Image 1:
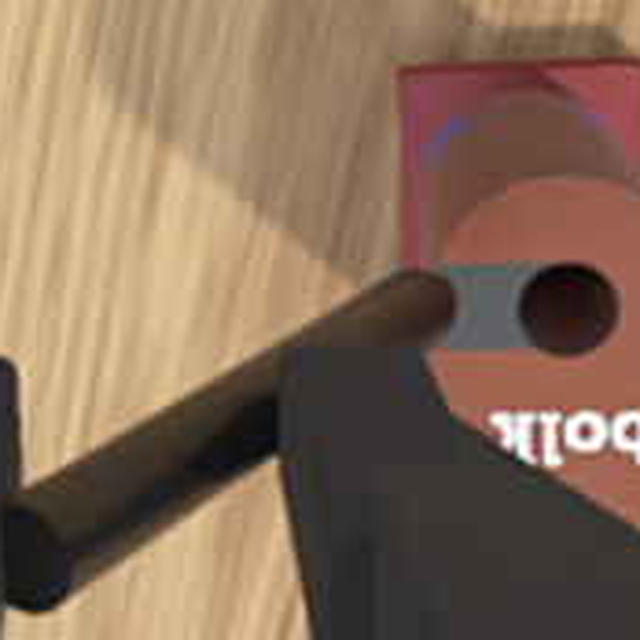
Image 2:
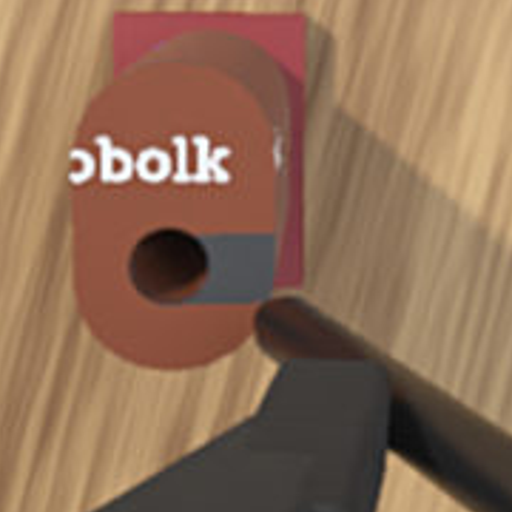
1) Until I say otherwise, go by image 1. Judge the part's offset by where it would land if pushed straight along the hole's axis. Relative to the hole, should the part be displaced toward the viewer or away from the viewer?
Away from the viewer
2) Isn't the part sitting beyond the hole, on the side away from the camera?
No
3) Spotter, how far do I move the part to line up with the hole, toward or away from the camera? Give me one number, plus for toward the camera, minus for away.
-5.6 mm
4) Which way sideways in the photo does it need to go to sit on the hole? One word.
right
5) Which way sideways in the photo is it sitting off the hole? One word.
left
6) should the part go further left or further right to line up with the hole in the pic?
further right
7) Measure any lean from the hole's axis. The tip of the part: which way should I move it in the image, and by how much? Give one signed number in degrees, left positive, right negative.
24°
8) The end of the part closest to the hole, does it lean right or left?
It leans right.
